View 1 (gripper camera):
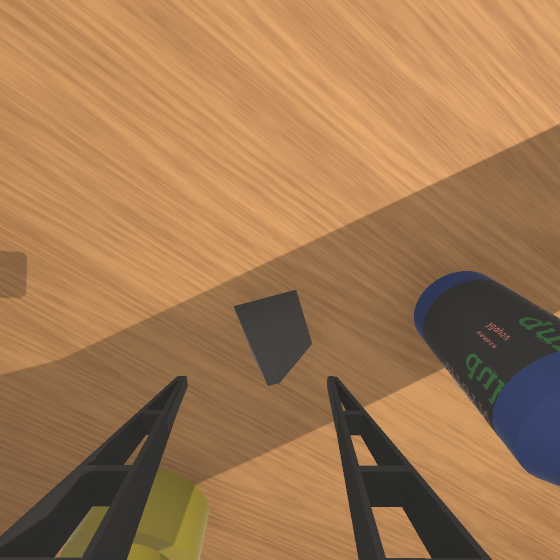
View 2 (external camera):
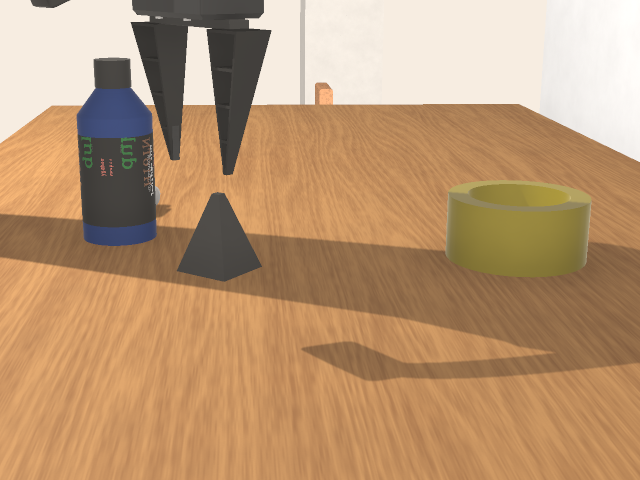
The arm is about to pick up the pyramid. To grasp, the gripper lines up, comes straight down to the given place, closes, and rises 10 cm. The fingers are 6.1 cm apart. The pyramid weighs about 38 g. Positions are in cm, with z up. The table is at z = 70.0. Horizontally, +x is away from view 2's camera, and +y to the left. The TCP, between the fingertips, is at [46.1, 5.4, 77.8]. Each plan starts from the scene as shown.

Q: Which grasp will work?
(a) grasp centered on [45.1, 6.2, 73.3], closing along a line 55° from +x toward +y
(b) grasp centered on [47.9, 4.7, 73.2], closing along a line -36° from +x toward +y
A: (b)
